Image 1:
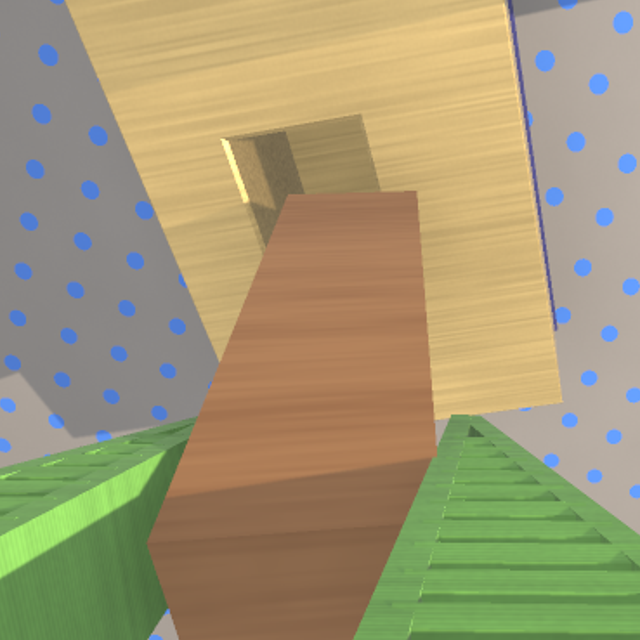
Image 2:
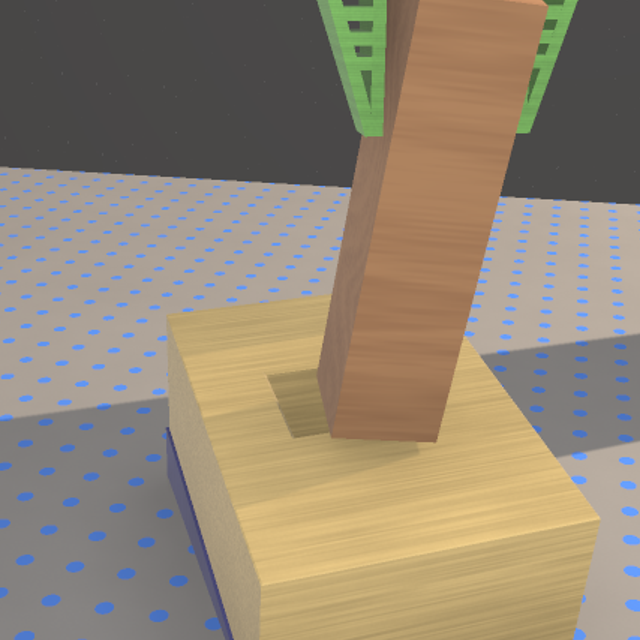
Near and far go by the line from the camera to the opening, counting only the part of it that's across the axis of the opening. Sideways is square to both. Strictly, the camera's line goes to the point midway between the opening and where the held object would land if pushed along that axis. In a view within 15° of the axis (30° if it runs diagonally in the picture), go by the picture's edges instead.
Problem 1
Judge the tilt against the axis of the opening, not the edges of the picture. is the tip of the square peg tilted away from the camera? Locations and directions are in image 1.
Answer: yes
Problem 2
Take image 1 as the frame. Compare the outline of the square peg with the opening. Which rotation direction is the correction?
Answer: Counterclockwise
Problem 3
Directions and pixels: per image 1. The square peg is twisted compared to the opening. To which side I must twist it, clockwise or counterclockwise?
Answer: Counterclockwise
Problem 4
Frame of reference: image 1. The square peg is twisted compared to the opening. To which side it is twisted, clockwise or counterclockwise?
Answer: Clockwise
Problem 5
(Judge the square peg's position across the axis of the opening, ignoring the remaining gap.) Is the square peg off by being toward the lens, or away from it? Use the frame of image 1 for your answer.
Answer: Away from the lens, 5 mm.
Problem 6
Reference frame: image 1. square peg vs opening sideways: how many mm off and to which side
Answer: 15 mm, right
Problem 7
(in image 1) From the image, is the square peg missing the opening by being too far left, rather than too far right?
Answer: No
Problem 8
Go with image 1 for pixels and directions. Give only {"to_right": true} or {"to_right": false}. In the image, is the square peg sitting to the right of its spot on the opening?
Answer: {"to_right": true}
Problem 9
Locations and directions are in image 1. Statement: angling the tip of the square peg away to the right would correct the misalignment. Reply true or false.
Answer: true
